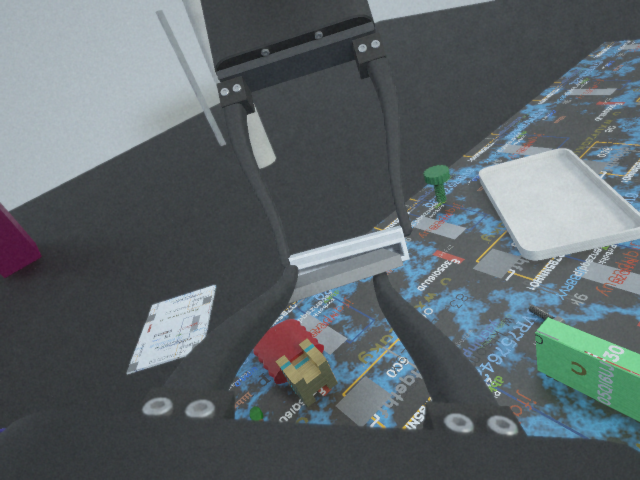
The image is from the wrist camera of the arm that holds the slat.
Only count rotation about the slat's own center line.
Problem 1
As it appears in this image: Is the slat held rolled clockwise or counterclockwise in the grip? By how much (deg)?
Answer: Counterclockwise, 21°

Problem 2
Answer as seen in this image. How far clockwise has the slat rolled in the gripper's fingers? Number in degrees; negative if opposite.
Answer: -21

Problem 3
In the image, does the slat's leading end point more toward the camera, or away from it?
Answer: Away

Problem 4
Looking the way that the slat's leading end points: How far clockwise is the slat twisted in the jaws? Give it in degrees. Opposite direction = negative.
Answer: -21

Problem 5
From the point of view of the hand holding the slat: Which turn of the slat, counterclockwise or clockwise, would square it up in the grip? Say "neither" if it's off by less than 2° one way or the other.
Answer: Clockwise
